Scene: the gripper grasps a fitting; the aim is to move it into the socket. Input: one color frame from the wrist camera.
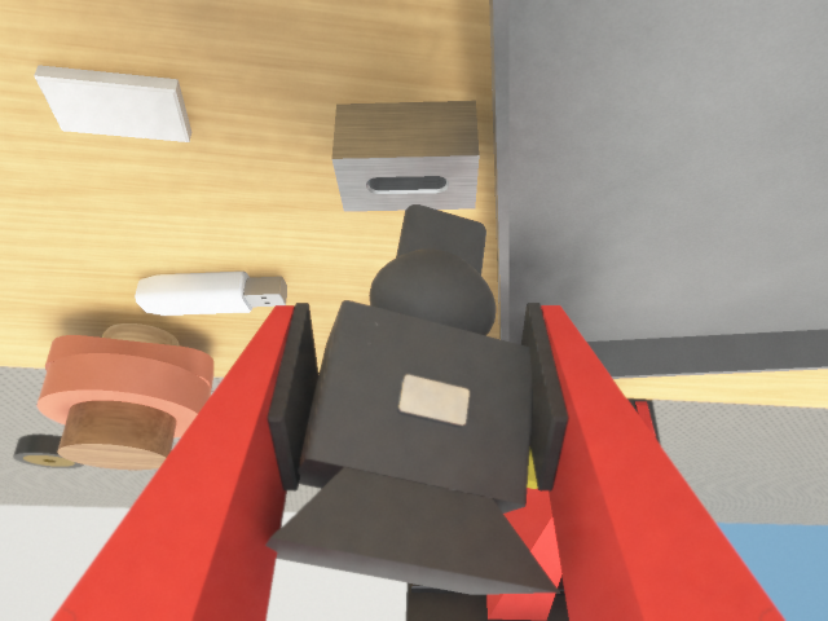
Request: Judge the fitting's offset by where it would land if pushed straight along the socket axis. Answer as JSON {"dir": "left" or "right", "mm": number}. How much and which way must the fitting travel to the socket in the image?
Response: {"dir": "left", "mm": 8.3}
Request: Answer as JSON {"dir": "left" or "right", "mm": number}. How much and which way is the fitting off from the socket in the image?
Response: {"dir": "right", "mm": 8.3}
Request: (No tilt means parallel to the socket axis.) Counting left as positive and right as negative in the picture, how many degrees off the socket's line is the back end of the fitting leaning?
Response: 8.6°
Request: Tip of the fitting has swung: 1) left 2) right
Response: 2
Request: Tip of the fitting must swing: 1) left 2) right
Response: 1
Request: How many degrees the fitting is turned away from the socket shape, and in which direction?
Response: 17.6° clockwise
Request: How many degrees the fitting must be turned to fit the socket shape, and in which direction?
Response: 17.6° counterclockwise
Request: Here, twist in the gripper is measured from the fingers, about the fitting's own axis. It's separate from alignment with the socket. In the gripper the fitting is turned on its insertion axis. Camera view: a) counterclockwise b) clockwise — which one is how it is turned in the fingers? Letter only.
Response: b
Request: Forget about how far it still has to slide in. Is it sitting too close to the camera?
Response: Yes
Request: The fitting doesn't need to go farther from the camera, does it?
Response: Yes, it does.
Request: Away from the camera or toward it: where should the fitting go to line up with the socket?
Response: Away from it
